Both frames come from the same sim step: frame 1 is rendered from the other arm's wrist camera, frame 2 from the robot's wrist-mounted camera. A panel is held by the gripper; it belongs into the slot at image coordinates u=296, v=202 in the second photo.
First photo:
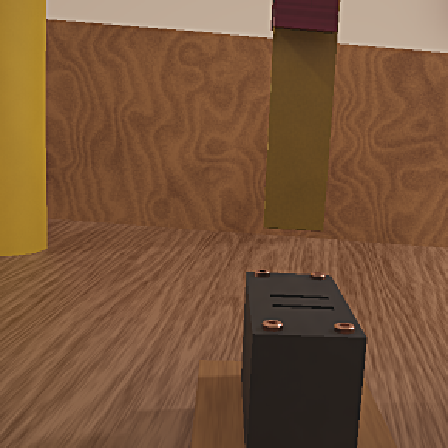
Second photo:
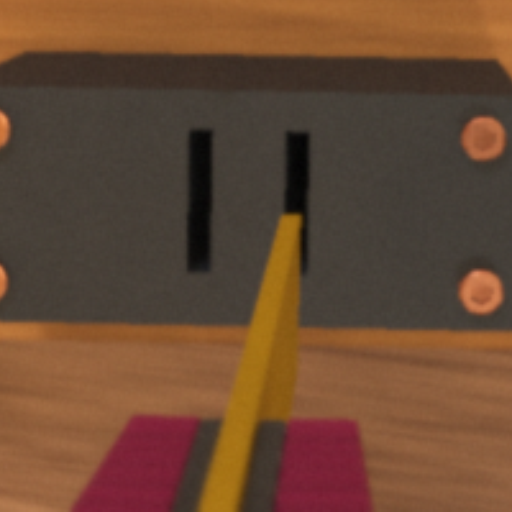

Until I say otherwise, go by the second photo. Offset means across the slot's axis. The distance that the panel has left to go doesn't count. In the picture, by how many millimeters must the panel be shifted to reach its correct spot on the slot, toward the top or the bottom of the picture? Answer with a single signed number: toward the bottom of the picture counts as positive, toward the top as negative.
-4.7 mm
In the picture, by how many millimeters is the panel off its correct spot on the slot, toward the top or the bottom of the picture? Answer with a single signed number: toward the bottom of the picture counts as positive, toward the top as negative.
+4.7 mm
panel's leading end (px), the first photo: [293, 229]
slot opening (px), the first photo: [303, 306]
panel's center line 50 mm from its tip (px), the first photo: [304, 51]
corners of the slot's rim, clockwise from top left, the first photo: [272, 304], [333, 306], [334, 309], [272, 307]
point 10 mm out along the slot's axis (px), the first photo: [305, 275]
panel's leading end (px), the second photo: [289, 292]
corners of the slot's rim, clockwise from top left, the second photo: [285, 131], [310, 131], [307, 274], [283, 274]
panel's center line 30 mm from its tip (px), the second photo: [269, 390]
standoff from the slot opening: 23.9 mm
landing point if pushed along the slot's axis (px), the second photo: [300, 238]
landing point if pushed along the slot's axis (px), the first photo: [288, 306]
